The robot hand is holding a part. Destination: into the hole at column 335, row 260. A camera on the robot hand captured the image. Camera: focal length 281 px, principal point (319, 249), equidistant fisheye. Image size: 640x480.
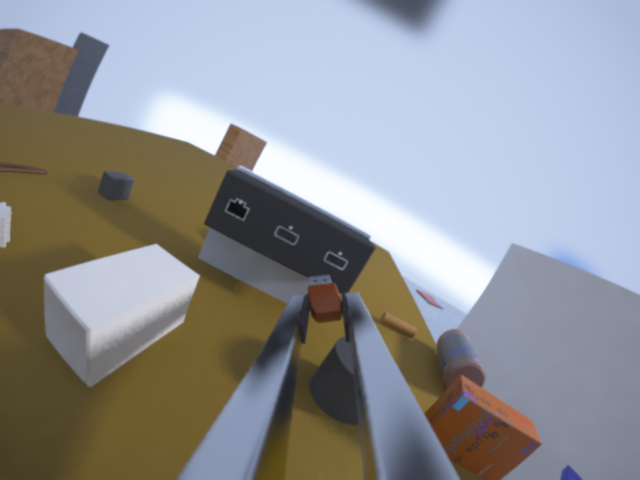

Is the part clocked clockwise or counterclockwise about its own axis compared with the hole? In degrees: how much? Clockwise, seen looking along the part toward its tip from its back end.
Counterclockwise, 32°
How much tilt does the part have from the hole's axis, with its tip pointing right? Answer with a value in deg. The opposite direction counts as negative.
-4
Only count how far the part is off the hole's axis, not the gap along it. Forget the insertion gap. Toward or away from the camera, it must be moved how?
Toward the camera
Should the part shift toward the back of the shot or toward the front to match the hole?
Toward the front
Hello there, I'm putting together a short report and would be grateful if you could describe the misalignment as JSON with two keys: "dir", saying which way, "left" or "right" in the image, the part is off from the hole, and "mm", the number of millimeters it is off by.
{"dir": "left", "mm": 11.5}
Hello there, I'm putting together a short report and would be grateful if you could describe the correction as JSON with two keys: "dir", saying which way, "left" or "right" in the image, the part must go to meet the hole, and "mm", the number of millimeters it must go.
{"dir": "right", "mm": 11.5}
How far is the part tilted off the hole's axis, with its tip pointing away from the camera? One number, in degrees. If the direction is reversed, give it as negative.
-7
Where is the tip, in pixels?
(319, 279)
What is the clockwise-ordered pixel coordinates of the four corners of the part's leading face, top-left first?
(308, 276), (329, 274), (329, 281), (308, 283)
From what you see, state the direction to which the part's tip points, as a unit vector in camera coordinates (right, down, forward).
[-0.12, -0.37, 0.92]
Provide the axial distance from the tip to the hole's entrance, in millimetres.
15.8 mm
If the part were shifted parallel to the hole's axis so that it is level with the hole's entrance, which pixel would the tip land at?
(318, 269)
